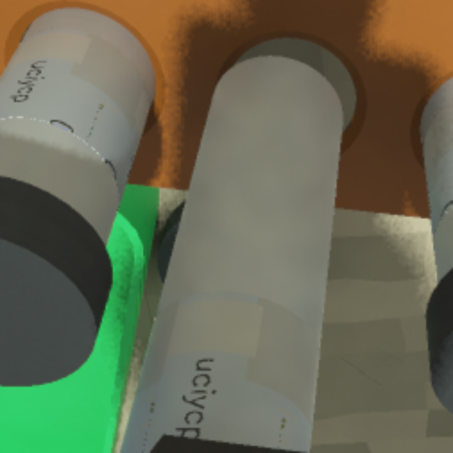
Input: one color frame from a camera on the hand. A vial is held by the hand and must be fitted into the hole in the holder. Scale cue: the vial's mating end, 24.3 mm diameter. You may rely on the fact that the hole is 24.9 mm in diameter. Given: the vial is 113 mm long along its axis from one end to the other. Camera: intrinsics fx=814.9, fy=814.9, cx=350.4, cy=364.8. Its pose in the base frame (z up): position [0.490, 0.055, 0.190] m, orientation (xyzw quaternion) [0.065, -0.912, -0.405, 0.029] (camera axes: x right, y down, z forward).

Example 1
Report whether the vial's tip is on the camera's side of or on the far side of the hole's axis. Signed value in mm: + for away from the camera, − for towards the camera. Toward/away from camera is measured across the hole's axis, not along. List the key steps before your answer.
Tip at (278, 111), hole at (290, 105)
Gap along the axis ≈ 3.0 mm
Pushed straight in, it lands at (279, 102)
Its miss has a component of 0.7 px towards the camera
Scale that way ≈ 4.77 px/mm
Offset = 0.7 / 4.77 = 0.1 mm
=> -0.1
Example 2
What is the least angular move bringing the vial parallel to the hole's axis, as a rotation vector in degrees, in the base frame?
[6, -2, 0]
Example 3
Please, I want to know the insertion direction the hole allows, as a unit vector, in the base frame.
[0.00, 0.00, -1.00]
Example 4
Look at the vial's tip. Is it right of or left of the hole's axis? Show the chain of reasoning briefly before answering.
Tip at (278, 111), hole at (290, 105)
Gap along the axis ≈ 3.0 mm
Pushed straight in, it lands at (279, 102)
Its miss has a component of 11.5 px left
Scale that way ≈ 5.32 px/mm
Offset = 11.5 / 5.32 = 2.2 mm
=> Left
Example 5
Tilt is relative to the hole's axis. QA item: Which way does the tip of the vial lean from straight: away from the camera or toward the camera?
The tip leans 6° toward the camera.
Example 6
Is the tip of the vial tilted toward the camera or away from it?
toward
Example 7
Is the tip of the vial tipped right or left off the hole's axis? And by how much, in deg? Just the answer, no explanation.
Right, 2°
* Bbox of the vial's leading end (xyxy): [220, 58, 336, 158]
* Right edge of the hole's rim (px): (355, 114)
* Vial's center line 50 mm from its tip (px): (241, 316)
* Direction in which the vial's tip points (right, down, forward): [0.06, -0.80, 0.60]
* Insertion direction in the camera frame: [0.00, -0.74, 0.67]
